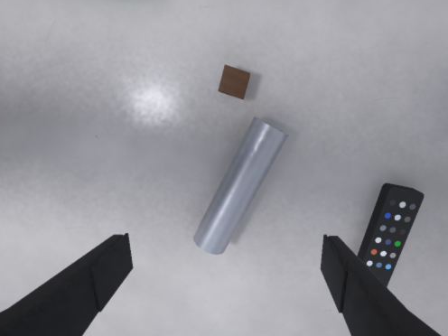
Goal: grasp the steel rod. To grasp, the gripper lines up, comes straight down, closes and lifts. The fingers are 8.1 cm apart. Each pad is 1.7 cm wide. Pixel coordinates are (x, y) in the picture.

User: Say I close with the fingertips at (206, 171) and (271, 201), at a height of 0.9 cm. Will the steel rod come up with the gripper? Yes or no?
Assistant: Yes
